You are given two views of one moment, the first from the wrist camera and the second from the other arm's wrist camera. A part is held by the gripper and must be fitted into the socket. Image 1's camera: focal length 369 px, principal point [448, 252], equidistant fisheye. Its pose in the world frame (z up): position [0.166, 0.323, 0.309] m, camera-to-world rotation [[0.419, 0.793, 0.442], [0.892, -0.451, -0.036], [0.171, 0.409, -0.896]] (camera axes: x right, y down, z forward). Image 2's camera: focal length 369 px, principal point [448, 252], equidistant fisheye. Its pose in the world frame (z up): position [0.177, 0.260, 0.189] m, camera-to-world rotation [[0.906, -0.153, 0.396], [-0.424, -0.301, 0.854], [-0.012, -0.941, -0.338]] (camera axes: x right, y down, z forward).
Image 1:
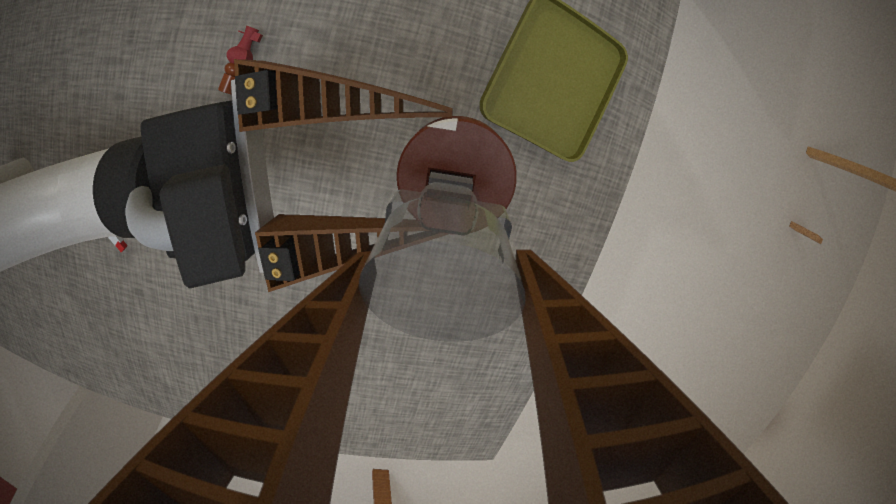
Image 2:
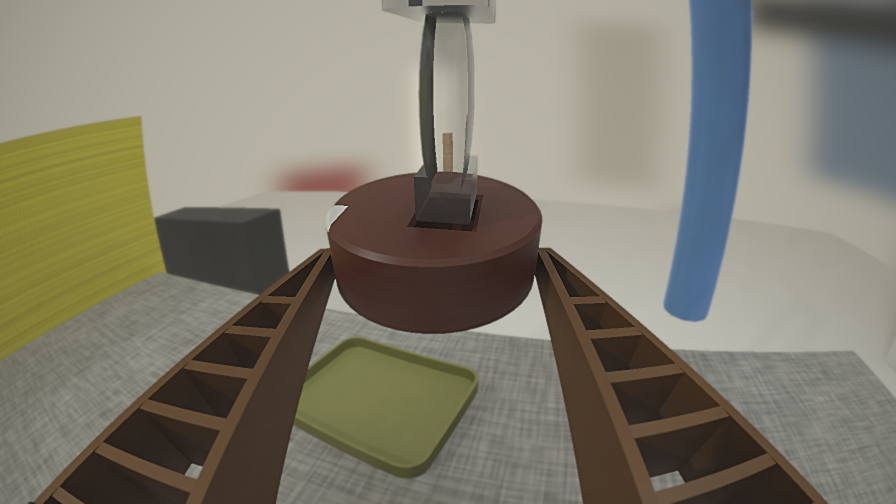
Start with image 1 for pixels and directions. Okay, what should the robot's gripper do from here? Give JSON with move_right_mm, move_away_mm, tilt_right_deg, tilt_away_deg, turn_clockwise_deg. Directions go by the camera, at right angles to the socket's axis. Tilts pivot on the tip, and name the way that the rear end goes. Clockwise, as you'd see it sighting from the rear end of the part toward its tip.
{"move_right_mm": 0.0, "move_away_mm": 0.0, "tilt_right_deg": 0, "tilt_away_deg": 0, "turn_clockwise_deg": 0}
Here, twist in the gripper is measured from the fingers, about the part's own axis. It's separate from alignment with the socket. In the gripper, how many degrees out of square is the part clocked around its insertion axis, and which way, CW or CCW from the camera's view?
10.3° CW
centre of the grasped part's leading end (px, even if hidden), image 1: [449, 187]
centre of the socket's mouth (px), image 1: [449, 187]
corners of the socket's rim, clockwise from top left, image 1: [430, 170], [473, 176], [468, 204], [426, 197]
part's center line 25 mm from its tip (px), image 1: [448, 207]
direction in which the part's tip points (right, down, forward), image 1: [0.02, -0.43, 0.90]
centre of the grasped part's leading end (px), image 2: [448, 207]
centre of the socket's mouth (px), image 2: [448, 209]
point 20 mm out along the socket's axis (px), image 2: [448, 115]
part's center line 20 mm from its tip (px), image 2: [448, 112]
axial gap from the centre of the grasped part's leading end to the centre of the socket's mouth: 0.05 cm
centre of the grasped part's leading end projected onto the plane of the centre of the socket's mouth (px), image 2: [448, 209]
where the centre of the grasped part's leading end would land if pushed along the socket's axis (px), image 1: [449, 187]
